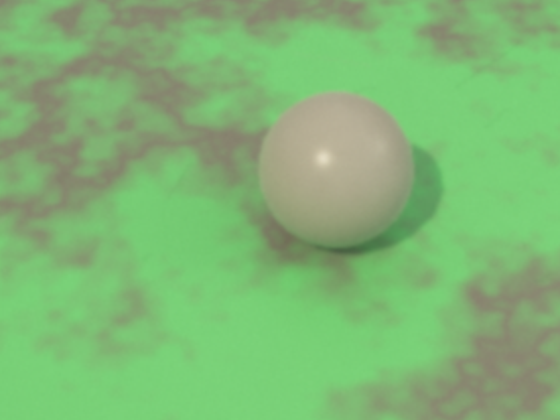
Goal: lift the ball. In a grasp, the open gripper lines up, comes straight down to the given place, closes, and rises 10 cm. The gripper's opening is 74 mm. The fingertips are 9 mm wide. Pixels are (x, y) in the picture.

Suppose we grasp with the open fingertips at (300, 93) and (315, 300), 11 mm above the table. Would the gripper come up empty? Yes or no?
No
